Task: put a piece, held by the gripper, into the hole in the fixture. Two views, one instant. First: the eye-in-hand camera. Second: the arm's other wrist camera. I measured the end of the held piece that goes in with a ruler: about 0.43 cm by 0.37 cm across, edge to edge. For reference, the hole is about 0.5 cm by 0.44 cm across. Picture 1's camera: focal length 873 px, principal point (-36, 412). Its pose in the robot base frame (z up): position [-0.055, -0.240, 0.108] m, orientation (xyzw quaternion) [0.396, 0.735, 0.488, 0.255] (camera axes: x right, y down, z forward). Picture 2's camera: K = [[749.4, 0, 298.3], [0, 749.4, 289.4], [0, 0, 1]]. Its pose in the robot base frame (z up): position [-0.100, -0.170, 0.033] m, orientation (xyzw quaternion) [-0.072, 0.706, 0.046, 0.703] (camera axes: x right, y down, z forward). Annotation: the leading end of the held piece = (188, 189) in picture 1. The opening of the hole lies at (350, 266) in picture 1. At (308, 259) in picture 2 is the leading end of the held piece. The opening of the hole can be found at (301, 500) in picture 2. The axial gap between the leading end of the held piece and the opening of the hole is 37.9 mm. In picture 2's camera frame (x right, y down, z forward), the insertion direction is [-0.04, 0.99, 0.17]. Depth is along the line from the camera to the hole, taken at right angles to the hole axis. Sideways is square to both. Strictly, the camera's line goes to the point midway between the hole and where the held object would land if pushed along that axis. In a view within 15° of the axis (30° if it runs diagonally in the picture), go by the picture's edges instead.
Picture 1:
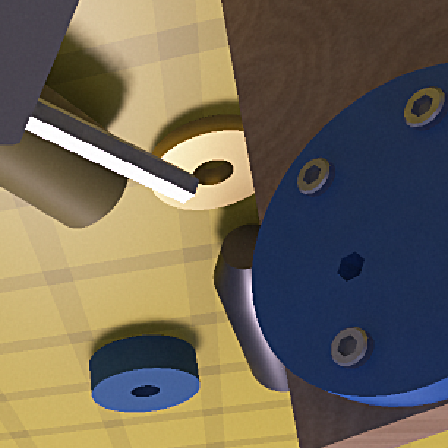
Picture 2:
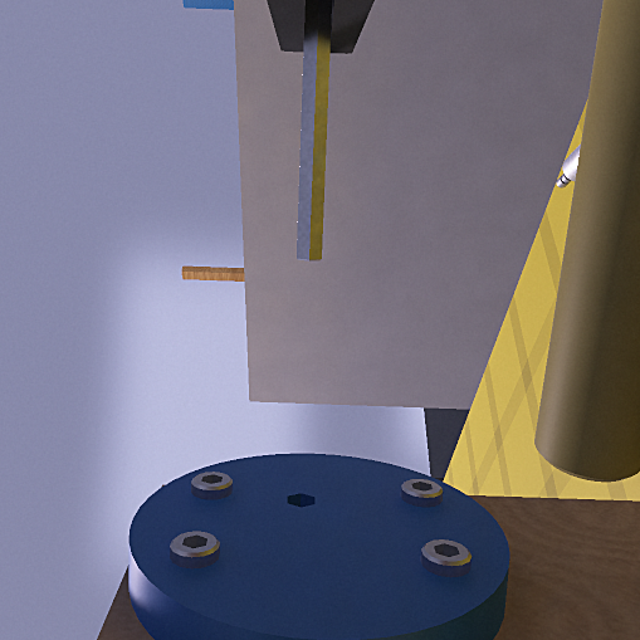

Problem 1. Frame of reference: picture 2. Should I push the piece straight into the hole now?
Yes. It's lined up and straight, so guide it straight in.
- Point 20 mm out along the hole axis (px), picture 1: (271, 227)
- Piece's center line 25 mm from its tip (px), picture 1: (50, 122)
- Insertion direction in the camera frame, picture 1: [0.83, 0.21, 0.52]
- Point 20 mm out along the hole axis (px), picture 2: (306, 376)
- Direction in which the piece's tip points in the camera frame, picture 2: [-0.03, 0.99, 0.16]
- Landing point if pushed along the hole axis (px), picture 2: (299, 499)
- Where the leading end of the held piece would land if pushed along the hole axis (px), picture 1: (350, 268)
